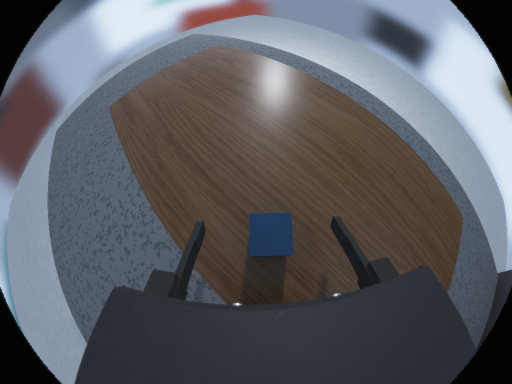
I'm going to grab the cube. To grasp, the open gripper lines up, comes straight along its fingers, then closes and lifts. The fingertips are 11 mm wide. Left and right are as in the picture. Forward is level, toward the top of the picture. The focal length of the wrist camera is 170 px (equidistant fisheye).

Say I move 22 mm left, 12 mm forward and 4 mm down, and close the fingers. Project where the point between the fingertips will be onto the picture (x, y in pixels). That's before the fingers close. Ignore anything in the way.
(241, 211)

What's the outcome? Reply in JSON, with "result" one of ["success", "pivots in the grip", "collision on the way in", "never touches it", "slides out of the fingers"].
{"result": "success"}
